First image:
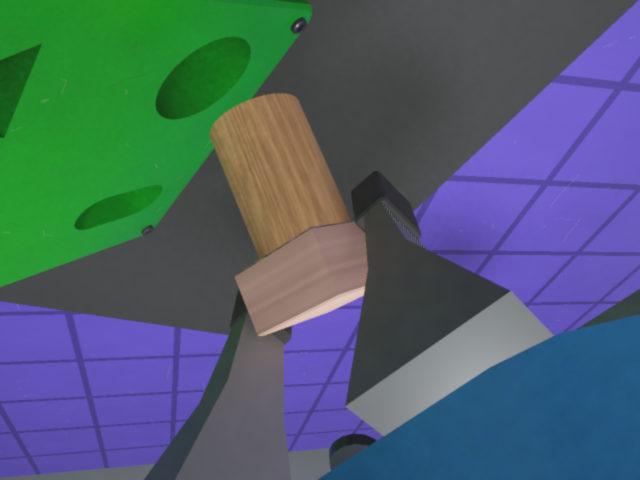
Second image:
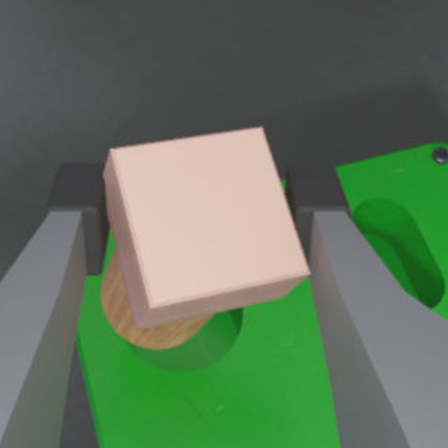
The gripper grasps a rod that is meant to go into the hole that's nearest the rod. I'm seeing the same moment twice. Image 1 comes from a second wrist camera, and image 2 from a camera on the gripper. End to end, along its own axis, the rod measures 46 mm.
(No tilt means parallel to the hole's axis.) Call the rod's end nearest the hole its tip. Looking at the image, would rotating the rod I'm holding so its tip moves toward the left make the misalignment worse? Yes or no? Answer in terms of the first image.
No
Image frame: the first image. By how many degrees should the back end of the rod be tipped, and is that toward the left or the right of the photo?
14°, toward the right.
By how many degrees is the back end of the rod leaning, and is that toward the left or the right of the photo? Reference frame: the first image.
14°, toward the left.
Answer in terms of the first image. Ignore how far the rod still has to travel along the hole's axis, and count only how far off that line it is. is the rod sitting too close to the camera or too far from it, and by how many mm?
too close to the camera, 5 mm
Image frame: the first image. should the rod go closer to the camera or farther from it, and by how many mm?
farther from the camera, 5 mm
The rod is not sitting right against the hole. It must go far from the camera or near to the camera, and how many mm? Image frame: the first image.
Far from the camera, by 5 mm.
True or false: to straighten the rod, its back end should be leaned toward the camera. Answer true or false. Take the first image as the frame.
false
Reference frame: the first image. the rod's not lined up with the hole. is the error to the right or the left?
to the right
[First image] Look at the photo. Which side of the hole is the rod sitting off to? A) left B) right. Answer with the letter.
B
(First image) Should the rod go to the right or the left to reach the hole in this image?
The left
